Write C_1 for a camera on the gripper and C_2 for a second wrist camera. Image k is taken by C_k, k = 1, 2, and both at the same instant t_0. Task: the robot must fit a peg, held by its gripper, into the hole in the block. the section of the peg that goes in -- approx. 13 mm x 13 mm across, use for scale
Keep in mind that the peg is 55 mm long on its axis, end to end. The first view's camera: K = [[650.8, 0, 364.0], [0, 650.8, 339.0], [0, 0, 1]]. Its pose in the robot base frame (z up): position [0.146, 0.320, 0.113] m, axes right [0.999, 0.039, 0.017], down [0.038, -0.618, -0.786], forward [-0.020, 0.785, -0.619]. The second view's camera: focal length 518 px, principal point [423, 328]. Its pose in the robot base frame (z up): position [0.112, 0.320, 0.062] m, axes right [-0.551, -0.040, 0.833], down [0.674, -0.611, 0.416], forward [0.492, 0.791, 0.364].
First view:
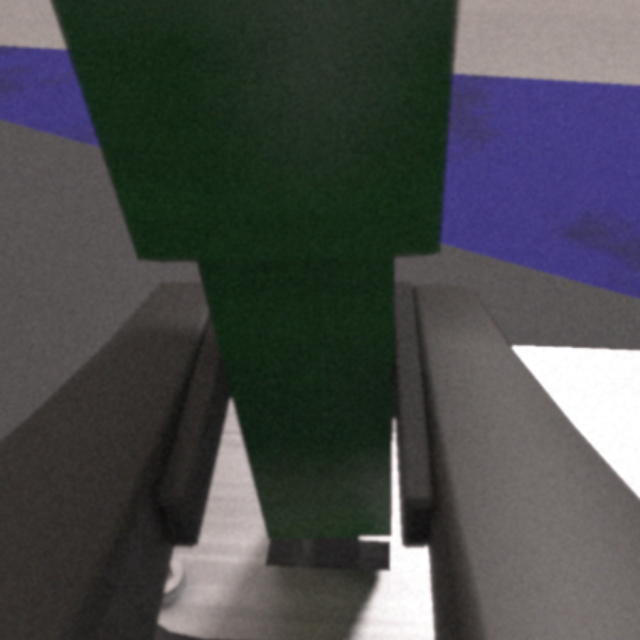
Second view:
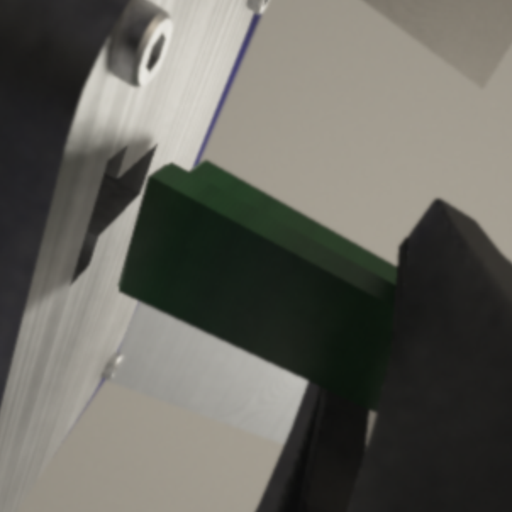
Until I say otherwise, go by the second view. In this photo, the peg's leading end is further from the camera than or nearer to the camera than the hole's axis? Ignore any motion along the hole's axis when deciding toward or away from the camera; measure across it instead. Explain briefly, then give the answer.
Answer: The second view: tip at [165, 206], hole at [121, 195]
The first view: tip at [332, 486], hole at [332, 516]
Let g be the gap along the axis, d the offset away from the second view's camera, and s the offset downward in the second view
s ≈ -0.9 mm
In the second view it looks 3.5 mm out along the axis: 0.98 g + 0.19 d = 3.5
In the first view it looks 0.0 mm across the axis (right is positive): 0.62 d + 0.78 s = 0.0
Solving: g = 3.4 mm, d = 1.1 mm
Answer: further

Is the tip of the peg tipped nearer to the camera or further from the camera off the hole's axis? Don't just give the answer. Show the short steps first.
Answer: Tip at [165, 206]
20 mm back along its center line: [350, 303]
If it were straight, that would be at [350, 297]
The difference has a component of 4.7 px nearer to the camera
At about 2.07 px/mm, that's 4.7 / 2.07 = 2.3 mm
Its tail end leans asin(2.3 / 20) = 7° that way, so its tip points further from the camera
Answer: further

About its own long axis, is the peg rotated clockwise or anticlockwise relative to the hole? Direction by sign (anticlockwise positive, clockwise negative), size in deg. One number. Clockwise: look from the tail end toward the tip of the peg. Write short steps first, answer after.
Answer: Across its tip, its midline runs from [150, 253] to [182, 152]
Matched to the hole, that would run from [149, 254] to [183, 151]
So it's rolled about 2° anticlockwise
Answer: +2

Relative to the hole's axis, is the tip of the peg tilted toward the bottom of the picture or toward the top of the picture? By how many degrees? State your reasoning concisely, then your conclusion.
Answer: Tip at [165, 206]
20 mm back along its center line: [350, 303]
If it were straight, that would be at [350, 297]
The difference has a component of 5.2 px toward the bottom of the picture
At about 9.27 px/mm, that's 5.2 / 9.27 = 0.6 mm
Its tail end leans asin(0.6 / 20) = 2° that way, so its tip points toward the top of the picture
Answer: up, 2°
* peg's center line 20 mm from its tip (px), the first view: [318, 362]
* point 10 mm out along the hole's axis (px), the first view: [331, 456]
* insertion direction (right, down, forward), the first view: [-0.02, 0.79, 0.62]
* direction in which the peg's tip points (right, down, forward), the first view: [0.03, 0.71, 0.70]
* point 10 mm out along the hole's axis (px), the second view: [227, 247]
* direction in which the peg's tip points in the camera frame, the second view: [-0.85, -0.46, -0.26]
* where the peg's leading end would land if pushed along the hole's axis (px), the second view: [128, 187]
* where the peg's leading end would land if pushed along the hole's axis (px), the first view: [332, 505]

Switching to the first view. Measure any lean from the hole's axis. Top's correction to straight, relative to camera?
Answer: 6° away from the camera.

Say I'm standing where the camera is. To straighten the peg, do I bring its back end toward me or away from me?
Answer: Away
